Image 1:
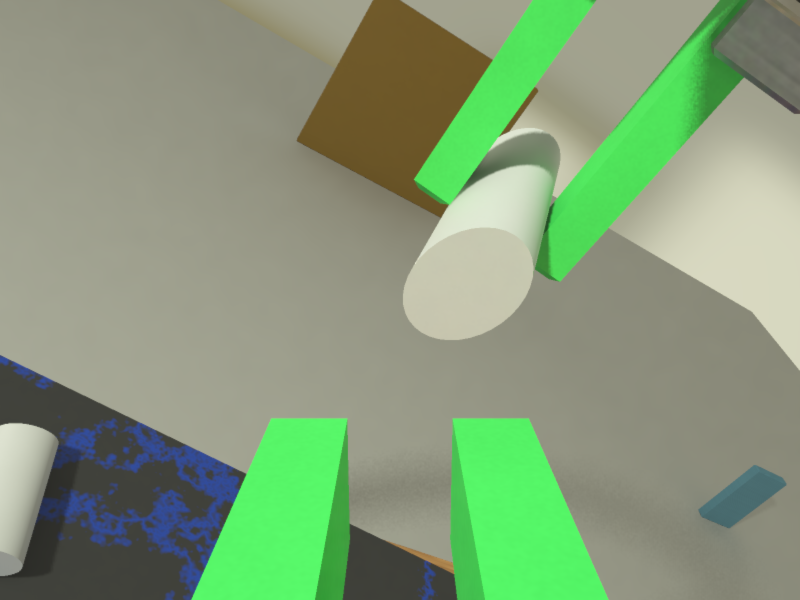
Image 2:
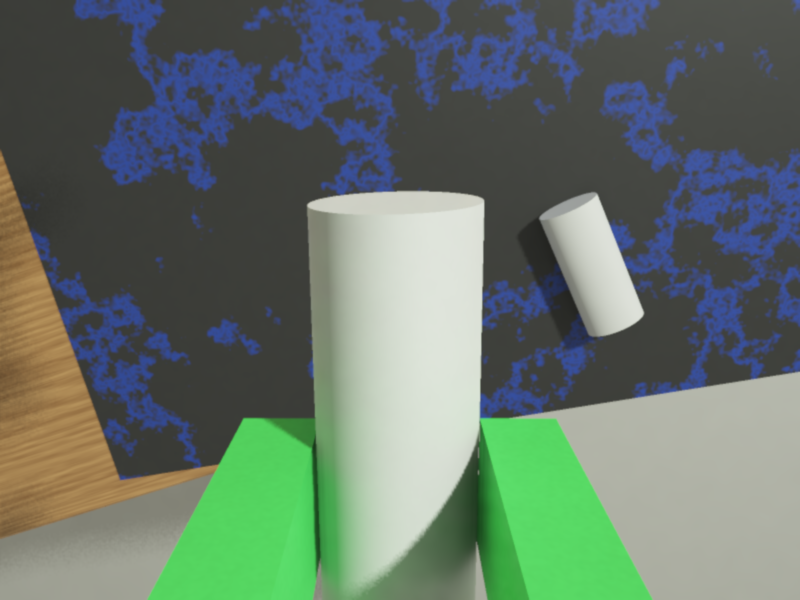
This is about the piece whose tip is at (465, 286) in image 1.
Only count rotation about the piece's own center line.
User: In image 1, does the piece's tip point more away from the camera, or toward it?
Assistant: Toward
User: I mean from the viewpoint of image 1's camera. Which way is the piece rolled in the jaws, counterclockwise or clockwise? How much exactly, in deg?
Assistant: 12° clockwise
